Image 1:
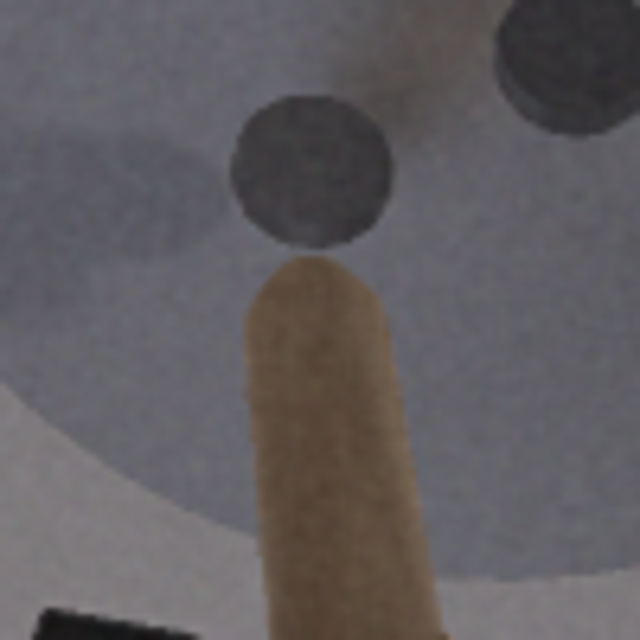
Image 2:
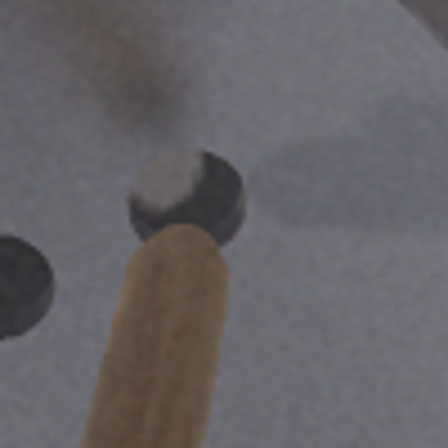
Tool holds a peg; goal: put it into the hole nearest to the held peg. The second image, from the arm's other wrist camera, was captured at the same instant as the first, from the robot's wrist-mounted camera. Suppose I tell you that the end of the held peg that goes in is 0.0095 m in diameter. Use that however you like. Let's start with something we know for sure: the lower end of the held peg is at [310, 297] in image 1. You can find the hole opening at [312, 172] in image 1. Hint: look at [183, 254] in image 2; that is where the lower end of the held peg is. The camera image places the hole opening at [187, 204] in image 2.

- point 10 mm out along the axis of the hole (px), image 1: [295, 224]
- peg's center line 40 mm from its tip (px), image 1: [349, 589]
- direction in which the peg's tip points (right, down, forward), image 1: [-0.11, -0.32, 0.94]
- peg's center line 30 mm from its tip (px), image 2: [149, 412]
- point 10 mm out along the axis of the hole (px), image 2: [196, 249]
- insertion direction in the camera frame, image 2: [-0.06, -0.52, 0.85]
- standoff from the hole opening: 16.4 mm
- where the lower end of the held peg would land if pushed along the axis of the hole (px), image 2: [170, 179]
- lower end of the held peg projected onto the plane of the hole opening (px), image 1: [337, 207]
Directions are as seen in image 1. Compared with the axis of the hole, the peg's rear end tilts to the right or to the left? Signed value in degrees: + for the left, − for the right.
-10
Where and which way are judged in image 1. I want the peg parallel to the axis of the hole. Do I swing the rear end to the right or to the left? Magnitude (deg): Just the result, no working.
left, 10 deg
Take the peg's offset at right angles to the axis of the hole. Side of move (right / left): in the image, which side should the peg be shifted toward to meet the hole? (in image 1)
Left
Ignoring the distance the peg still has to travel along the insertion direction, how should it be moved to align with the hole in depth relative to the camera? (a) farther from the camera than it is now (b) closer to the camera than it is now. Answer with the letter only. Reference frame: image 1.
b
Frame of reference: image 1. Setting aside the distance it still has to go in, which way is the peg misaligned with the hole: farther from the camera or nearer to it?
Farther
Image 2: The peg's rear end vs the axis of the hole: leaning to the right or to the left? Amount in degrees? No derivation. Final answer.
left, 9 deg
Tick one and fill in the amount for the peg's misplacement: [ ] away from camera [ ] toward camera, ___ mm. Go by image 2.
Toward camera, 3.0 mm
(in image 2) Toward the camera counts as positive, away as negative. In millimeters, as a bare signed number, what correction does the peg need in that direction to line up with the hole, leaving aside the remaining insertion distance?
-3.0
